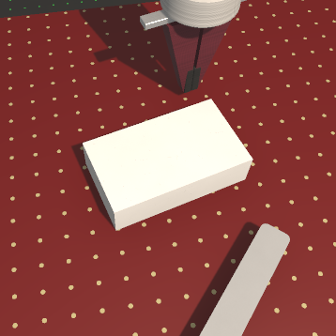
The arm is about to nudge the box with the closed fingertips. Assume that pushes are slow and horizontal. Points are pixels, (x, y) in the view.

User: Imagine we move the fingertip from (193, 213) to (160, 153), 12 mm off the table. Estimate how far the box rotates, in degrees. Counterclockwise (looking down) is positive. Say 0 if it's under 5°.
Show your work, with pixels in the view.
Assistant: In the view, it goes mostly up.
The center of mass is at (165, 161).
The push's line passes through the center of mass.
Pushing up, through the center of mass, slides it with almost no turn.
Answer: 0
